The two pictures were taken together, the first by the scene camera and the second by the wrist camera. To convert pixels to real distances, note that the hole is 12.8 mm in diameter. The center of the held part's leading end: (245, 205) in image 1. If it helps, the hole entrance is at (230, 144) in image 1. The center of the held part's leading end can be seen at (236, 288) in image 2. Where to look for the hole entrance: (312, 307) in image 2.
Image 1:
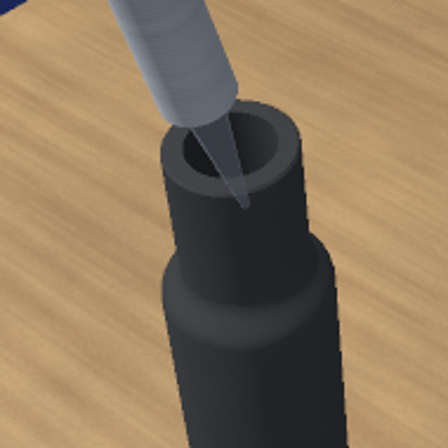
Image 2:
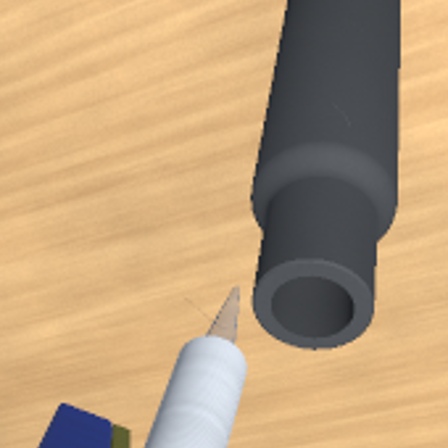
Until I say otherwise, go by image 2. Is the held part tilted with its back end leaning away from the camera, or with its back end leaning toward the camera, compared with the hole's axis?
Toward

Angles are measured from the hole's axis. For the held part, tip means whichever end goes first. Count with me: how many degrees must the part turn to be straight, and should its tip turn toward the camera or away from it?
11 degrees, toward the camera.

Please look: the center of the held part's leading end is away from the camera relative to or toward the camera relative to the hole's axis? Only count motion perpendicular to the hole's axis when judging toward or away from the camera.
Toward

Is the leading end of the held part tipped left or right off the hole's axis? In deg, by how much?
Right, 3°

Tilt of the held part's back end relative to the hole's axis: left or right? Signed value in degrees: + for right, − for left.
-3
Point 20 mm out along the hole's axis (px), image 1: (215, 27)
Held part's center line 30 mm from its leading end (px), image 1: (177, 47)
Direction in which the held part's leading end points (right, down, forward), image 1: [0.17, 0.65, 0.74]
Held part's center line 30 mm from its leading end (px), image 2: (200, 401)
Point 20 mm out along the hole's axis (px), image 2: (302, 403)
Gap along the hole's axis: 0 mm
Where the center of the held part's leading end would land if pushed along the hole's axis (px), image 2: (237, 287)
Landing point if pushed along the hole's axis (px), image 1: (246, 207)

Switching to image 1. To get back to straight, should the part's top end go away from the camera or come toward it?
Away
